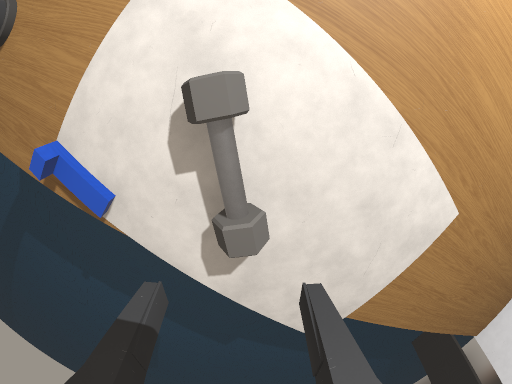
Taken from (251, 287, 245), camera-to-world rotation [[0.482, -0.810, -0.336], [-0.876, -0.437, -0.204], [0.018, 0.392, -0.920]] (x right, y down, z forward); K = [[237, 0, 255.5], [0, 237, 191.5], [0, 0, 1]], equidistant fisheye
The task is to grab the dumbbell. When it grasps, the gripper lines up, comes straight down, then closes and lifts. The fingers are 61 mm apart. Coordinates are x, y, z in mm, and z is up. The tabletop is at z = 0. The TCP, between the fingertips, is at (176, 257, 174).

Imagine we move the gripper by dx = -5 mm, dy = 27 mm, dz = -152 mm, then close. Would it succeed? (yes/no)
yes

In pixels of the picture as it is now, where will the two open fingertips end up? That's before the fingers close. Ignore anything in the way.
(186, 170) and (246, 169)
